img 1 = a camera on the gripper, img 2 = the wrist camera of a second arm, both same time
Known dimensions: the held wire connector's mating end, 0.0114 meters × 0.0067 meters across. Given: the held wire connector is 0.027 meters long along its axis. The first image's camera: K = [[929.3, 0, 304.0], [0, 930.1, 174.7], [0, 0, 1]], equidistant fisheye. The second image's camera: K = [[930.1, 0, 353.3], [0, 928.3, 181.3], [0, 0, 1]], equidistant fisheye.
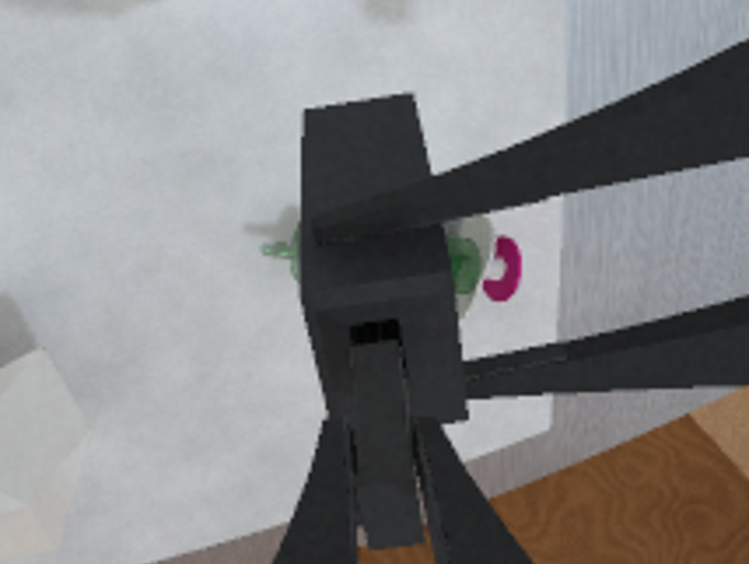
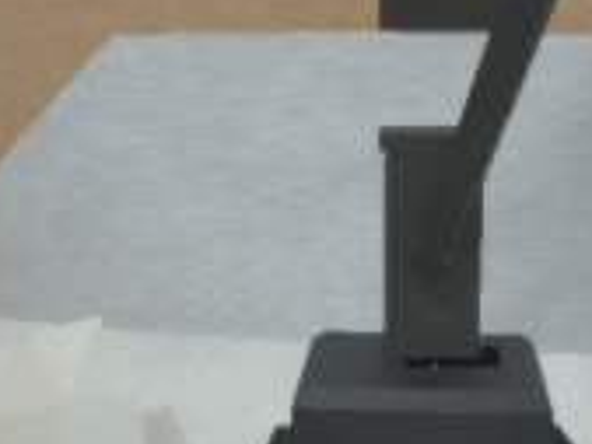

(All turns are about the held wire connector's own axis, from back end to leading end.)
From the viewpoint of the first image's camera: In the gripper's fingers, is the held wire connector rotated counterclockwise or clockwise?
counterclockwise
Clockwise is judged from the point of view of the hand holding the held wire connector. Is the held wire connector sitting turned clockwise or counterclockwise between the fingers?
counterclockwise
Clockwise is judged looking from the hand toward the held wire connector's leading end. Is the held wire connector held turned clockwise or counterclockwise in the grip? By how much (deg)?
counterclockwise, 10.1°
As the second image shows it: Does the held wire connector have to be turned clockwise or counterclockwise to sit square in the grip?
clockwise
